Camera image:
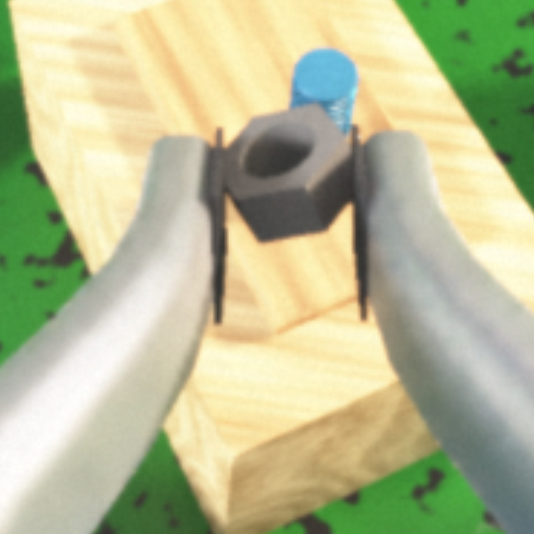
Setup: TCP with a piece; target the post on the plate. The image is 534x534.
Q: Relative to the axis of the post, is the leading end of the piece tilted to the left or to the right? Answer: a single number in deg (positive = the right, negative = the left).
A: 26
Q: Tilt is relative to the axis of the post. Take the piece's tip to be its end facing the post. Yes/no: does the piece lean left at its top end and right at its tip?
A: yes
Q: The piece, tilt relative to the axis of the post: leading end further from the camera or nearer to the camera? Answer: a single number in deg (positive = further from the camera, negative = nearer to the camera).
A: -17
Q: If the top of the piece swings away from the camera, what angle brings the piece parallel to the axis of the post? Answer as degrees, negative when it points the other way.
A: -17
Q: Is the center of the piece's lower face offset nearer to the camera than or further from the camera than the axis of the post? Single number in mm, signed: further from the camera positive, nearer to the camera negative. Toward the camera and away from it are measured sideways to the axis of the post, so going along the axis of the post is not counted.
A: -21.6
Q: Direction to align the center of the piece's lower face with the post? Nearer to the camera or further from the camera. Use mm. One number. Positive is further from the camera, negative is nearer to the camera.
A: 21.6
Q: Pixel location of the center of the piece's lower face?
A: (300, 196)
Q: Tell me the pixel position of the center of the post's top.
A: (326, 73)
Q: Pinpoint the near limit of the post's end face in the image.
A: (322, 100)
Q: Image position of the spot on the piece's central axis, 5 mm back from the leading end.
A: (283, 162)
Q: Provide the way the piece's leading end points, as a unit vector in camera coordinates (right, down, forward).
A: [0.35, 0.75, 0.56]
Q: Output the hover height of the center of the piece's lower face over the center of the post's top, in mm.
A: 8.3 mm
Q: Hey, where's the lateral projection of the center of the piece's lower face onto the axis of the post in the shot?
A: (332, 32)
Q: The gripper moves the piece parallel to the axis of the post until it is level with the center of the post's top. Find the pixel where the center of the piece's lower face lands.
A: (295, 233)
